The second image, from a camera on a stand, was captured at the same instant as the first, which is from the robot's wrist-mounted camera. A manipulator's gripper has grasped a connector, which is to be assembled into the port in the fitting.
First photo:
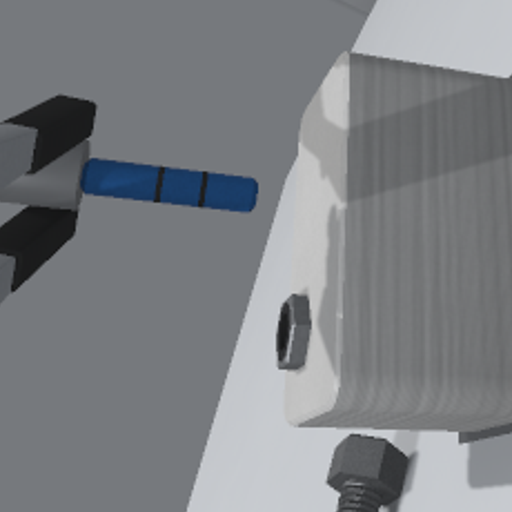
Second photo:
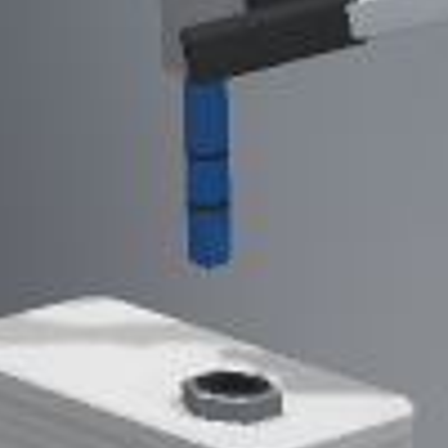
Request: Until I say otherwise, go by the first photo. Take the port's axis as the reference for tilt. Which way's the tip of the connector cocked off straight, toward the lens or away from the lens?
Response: Toward
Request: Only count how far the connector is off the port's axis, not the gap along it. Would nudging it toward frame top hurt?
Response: Yes
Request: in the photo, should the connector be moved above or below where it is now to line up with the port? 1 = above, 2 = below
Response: 2
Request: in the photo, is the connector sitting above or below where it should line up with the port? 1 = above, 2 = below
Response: 1
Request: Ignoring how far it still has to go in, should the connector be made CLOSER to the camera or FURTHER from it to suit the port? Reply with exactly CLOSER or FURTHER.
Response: FURTHER
